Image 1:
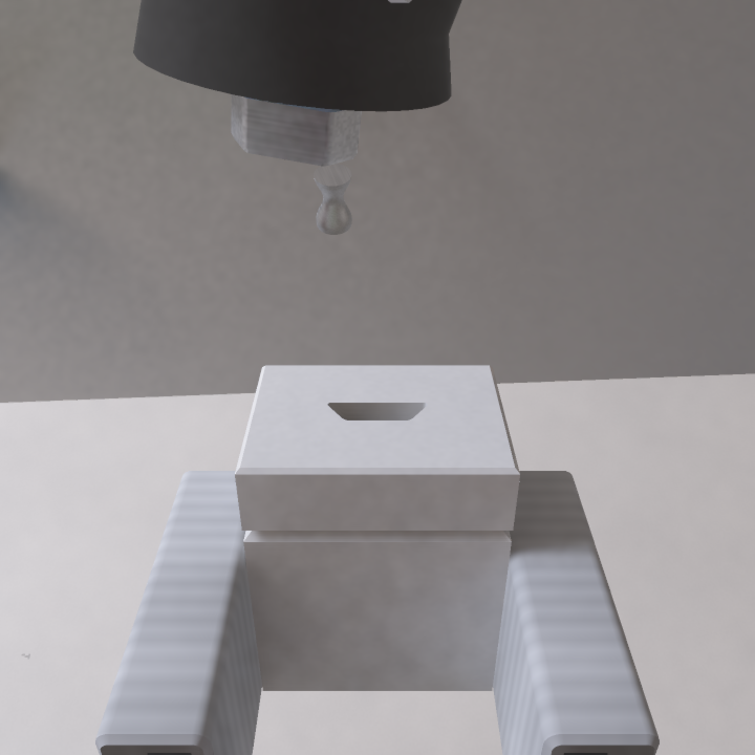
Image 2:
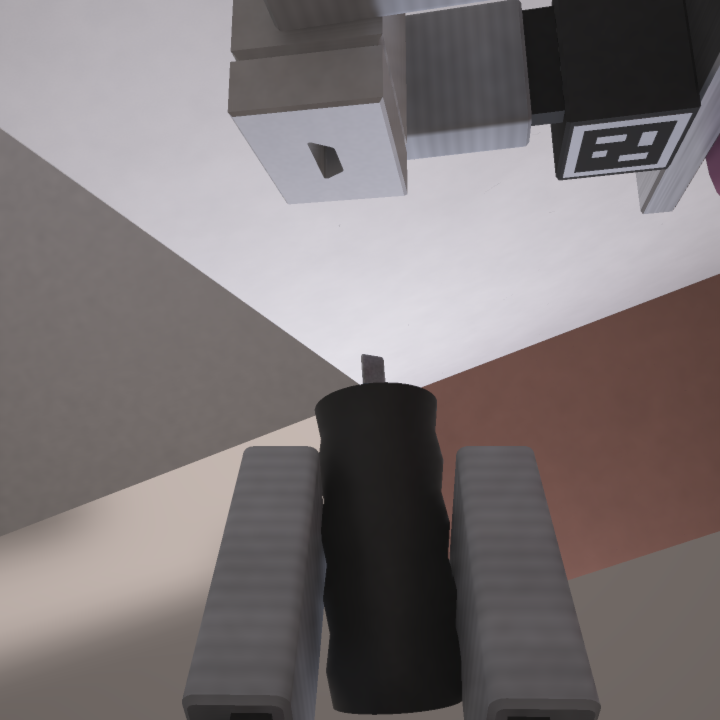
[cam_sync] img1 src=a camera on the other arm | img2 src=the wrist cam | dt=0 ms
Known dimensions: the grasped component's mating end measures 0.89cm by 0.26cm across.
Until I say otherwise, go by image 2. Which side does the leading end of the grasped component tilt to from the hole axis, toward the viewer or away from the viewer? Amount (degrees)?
away, 8 deg
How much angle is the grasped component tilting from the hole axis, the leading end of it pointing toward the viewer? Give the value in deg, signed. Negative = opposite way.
-8
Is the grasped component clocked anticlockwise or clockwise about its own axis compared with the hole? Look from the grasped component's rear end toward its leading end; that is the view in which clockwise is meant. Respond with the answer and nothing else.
clockwise
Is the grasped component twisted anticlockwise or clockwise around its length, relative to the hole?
clockwise
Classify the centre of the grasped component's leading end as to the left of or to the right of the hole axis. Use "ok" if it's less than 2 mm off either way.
right
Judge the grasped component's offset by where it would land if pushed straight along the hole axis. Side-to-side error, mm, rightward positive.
6 mm
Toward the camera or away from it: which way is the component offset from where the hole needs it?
Away
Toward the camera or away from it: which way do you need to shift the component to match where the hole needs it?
Toward
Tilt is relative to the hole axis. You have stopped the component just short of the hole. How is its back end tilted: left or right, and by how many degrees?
Right, 4°
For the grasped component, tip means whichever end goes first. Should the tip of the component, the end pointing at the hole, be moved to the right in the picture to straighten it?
Yes
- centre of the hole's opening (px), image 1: (377, 411)
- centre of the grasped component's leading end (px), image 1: (289, 153)
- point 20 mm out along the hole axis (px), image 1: (377, 194)
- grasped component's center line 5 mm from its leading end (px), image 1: (293, 76)
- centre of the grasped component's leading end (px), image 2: (372, 365)
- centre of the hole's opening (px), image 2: (327, 160)
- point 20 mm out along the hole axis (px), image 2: (325, 319)
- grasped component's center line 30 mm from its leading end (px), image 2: (392, 630)
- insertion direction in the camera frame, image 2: [0.00, -0.98, 0.21]
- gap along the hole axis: 24 mm
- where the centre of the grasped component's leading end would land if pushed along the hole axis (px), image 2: (372, 180)
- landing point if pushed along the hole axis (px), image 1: (307, 441)
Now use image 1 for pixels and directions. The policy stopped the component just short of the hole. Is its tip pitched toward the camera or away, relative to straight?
Its tip is pitched away from the camera.
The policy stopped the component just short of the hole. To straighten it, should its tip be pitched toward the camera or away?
Its tip should be pitched toward the camera.
